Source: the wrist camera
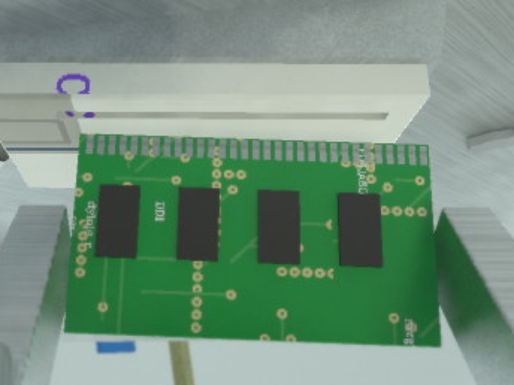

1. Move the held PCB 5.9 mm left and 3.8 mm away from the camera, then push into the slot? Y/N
No. Tilt the held PCB's back end 2° right and 4° toward the camera, pivoting on its leading end. Then make that move, and guide it straight in.

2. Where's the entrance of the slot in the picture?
[220, 115]

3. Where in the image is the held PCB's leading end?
[252, 140]

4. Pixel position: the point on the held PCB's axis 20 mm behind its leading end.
[251, 247]

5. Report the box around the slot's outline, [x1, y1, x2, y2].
[53, 111, 389, 119]

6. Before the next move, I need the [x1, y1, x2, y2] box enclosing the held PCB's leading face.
[85, 133, 422, 147]

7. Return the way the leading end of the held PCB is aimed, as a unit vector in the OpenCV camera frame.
[0.04, -0.97, 0.24]

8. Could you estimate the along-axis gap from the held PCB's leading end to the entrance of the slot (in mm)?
7.4

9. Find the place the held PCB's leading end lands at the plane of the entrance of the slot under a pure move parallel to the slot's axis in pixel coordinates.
[251, 104]
